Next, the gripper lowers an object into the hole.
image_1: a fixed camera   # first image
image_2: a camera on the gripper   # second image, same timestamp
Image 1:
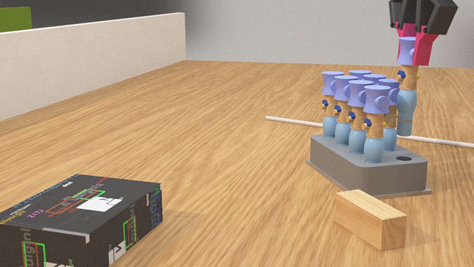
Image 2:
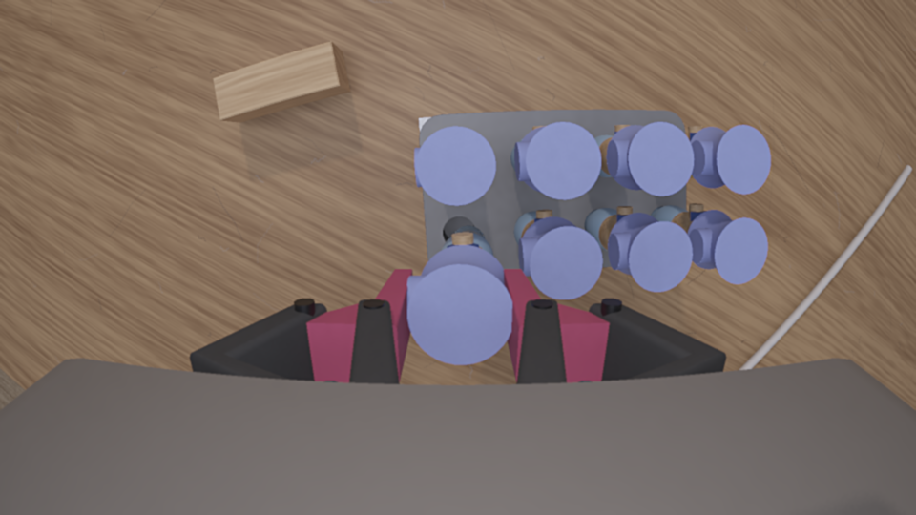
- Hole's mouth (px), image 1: (403, 158)
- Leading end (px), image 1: (403, 134)
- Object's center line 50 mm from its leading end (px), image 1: (408, 84)
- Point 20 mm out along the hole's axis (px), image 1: (405, 138)
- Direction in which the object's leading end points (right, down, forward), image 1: [0.00, 0.96, 0.29]
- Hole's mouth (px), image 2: (459, 232)
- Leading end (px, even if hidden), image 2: (468, 242)
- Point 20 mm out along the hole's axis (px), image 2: (459, 240)
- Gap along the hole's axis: 0.0235 m
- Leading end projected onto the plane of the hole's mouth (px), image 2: (466, 232)
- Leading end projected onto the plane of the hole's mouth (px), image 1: (402, 157)
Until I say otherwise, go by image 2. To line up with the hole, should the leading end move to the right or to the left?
Left
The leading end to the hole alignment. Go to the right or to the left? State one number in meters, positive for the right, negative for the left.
-0.0036
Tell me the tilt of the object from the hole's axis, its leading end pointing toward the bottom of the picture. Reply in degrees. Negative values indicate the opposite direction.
0
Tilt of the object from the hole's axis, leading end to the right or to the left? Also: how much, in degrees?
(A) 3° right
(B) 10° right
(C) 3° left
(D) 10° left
A
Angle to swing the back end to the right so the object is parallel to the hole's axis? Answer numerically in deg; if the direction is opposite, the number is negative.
3
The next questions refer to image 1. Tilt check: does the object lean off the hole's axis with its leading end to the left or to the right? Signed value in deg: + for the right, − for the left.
-1
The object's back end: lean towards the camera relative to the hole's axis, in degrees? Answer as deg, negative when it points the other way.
3
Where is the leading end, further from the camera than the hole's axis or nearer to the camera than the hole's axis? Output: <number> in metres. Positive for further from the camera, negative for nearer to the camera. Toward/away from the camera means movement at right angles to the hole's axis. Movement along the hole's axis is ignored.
0.0032
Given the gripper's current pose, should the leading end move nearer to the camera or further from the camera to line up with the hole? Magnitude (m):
Nearer, 0.0032 m
